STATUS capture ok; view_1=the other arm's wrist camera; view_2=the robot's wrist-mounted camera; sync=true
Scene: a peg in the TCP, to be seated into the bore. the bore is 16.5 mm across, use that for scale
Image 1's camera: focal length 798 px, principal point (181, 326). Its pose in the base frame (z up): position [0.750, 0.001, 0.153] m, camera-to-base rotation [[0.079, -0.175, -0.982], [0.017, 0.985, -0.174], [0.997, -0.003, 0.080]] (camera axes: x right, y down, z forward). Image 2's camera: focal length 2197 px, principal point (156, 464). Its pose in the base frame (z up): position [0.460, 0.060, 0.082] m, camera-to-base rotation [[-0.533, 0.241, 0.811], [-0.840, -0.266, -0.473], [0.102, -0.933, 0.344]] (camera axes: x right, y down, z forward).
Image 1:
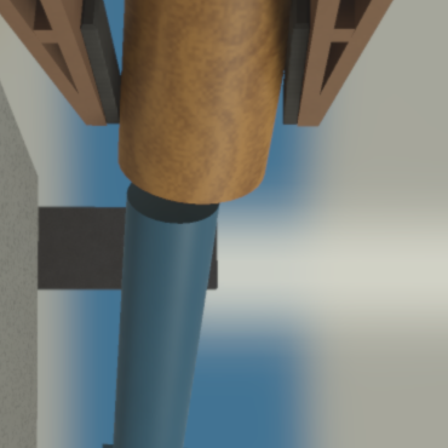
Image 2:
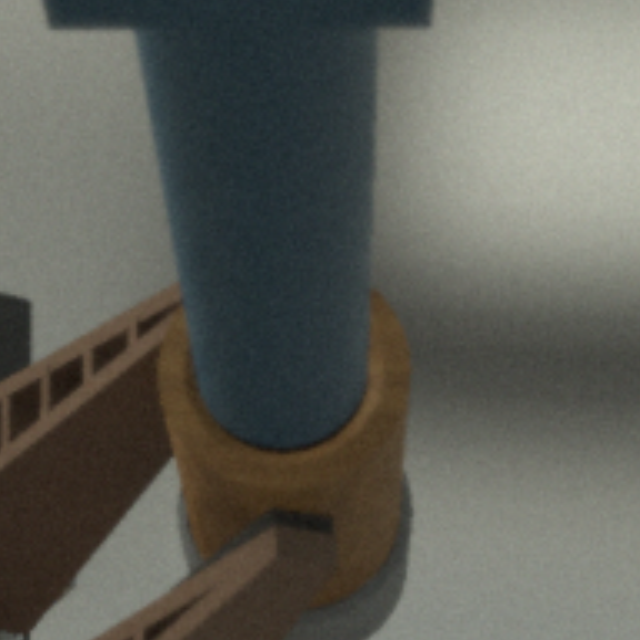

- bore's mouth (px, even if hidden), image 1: (191, 161)
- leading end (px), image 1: (173, 196)
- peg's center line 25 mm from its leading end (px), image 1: (162, 304)
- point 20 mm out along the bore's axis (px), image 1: (180, 256)
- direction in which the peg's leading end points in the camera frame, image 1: [0.09, -0.73, -0.68]
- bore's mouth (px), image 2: (283, 369)
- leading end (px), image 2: (282, 366)
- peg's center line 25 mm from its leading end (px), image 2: (274, 259)
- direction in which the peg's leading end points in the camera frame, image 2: [0.08, 0.31, 0.95]
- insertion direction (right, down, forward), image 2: [0.08, 0.32, 0.95]
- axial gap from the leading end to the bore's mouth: 7.1 mm
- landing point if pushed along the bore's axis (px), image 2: (284, 392)
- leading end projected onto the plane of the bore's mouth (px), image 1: (177, 160)
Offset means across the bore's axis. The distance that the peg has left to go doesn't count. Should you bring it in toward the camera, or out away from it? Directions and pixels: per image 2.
Out away from it
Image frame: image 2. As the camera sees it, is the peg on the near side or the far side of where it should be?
the near side
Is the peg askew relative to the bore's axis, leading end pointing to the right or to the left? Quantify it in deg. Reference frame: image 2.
0 deg
